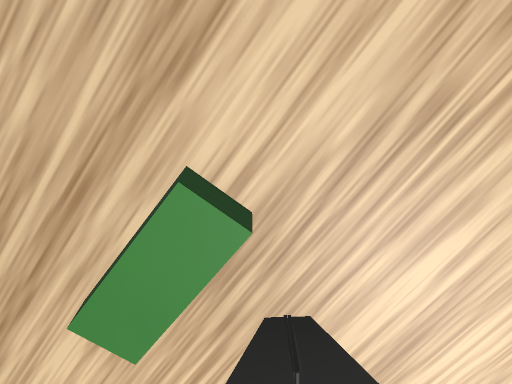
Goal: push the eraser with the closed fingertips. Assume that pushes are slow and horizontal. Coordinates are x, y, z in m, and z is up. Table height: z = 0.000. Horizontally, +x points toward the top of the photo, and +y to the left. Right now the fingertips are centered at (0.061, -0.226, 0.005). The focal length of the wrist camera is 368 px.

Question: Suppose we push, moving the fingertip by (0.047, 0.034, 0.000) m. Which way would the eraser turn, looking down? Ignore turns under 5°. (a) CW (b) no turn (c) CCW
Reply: c

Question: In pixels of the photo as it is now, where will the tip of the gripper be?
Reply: (173, 206)
